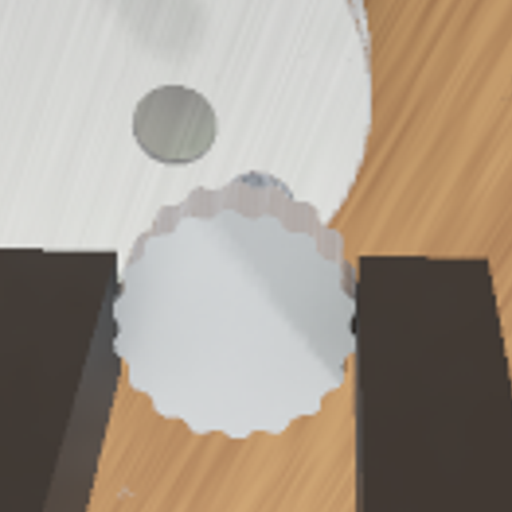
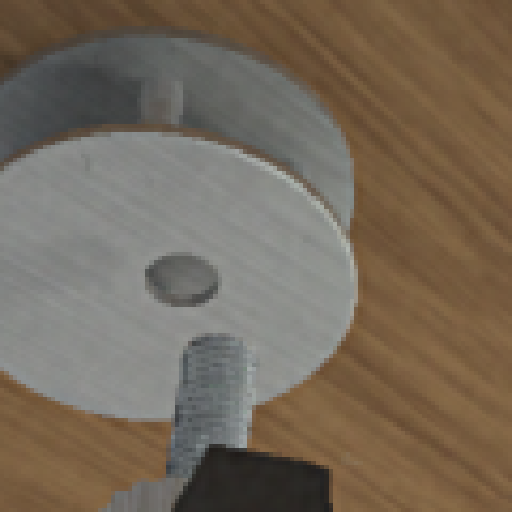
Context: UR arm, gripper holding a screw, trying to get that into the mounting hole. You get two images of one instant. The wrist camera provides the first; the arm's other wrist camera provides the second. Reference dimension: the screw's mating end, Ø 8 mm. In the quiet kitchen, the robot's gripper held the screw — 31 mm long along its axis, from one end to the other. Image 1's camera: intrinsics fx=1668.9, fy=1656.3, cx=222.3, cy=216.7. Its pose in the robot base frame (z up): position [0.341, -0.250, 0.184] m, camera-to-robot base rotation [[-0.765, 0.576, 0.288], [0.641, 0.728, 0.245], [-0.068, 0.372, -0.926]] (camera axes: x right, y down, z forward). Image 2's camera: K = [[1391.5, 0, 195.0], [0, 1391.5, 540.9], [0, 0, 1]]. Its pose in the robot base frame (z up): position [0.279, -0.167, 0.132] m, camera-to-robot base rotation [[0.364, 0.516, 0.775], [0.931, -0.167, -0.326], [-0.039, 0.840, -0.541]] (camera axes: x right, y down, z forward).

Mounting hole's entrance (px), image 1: [174, 125]
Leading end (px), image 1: [256, 209]
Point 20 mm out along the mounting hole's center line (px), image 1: [154, 193]
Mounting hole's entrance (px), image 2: [181, 281]
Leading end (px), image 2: [220, 355]
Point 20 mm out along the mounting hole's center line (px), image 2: [173, 416]
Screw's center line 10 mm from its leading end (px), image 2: [210, 430]
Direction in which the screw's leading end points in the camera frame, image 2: [0.11, -0.83, 0.55]
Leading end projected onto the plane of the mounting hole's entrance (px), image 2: [225, 230]
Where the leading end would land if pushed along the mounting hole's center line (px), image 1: [264, 145]

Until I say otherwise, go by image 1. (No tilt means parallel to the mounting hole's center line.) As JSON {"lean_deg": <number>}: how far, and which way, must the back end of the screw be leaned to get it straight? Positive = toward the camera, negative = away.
{"lean_deg": -3.9}

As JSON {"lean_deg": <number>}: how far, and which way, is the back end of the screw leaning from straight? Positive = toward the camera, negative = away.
{"lean_deg": 3.9}

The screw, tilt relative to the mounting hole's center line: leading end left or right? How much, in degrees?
Right, 1.3 degrees

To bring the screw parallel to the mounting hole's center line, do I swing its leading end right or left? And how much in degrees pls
Left, 1.3 degrees

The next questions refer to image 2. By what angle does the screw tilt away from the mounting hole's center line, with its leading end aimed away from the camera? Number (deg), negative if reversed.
0.7
